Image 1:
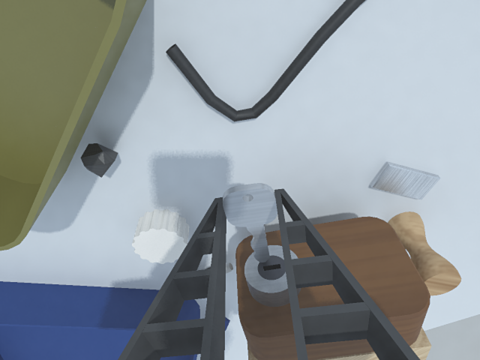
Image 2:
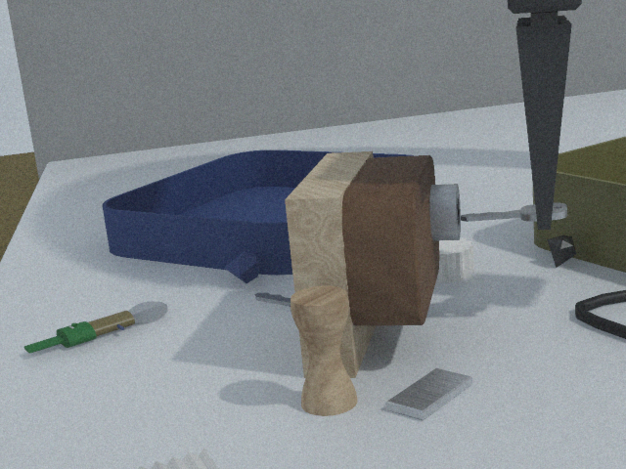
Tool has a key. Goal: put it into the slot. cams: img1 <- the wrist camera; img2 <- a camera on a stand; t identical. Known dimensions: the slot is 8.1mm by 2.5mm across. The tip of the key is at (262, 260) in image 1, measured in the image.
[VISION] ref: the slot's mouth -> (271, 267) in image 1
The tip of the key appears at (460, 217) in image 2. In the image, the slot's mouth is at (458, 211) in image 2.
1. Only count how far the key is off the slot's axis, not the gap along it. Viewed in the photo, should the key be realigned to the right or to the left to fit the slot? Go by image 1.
Right
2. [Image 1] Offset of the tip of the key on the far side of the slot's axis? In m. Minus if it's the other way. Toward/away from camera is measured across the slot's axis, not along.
+0.0043
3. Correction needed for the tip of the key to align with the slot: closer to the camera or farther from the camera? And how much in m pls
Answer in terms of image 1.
closer, 0.0043 m
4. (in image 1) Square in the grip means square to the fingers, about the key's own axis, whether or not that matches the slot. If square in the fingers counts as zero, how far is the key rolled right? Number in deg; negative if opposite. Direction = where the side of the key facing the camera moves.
0.0
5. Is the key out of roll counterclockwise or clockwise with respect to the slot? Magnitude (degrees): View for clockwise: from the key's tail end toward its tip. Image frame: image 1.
clockwise, 2.5°
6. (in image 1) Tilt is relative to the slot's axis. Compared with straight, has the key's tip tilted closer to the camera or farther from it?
Farther from the camera.
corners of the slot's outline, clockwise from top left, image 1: (263, 266), (280, 263), (280, 268), (263, 271)
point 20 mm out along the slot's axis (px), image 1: (266, 239)
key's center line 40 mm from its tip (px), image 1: (249, 202)
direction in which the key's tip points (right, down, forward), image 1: [0.17, 0.74, 0.65]
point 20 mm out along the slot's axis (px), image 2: (501, 210)
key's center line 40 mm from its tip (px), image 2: (548, 211)
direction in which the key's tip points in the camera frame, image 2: [-0.97, 0.07, 0.24]
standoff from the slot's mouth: 0.0008 m
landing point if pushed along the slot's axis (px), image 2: (459, 218)
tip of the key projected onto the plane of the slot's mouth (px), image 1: (262, 261)
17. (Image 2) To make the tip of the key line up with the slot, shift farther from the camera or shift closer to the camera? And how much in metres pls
closer, 0.0049 m
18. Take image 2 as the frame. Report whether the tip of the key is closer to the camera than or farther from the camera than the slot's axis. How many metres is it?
farther, 0.0049 m
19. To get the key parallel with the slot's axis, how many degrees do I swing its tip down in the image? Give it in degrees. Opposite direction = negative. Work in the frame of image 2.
-2.4
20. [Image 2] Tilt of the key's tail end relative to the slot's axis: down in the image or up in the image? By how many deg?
up, 2.4°
